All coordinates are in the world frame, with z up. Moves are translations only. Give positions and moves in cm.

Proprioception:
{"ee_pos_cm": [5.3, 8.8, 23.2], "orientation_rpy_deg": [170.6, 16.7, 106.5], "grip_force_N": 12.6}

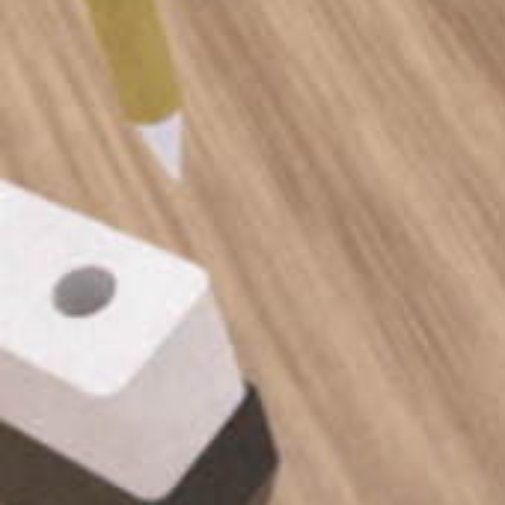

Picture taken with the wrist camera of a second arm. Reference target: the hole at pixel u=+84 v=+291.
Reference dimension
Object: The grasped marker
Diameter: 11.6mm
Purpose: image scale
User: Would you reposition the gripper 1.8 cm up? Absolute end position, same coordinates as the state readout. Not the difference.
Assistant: [5.3, 8.8, 25.0]
